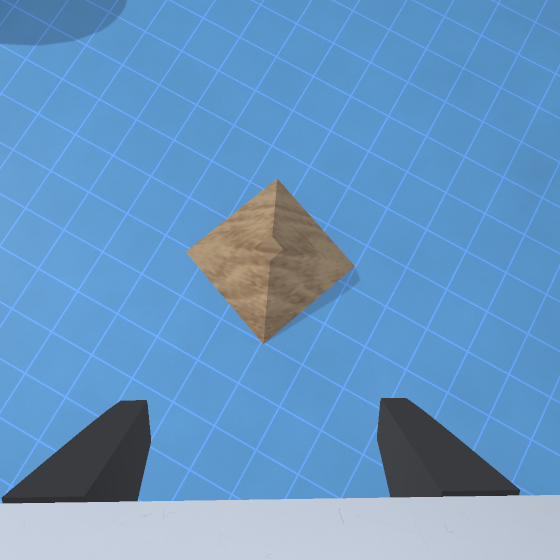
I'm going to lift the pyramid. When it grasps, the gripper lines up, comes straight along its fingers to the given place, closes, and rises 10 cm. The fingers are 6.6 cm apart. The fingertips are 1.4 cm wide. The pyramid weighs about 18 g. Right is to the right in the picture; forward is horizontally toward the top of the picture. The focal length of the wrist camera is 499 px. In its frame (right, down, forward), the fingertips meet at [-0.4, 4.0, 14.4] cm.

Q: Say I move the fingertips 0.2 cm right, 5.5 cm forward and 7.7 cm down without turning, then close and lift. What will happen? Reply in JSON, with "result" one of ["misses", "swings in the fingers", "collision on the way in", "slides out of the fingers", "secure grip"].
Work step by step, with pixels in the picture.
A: Open fingertips: [197, 275] and [341, 275]
Their height above the table: 1.2 cm
Way in: clear.
The fingers overlap it by 0.6 cm from their tips.
They meet a corner or a slope.
That's too steep for friction to hold.
Answer: {"result": "slides out of the fingers"}
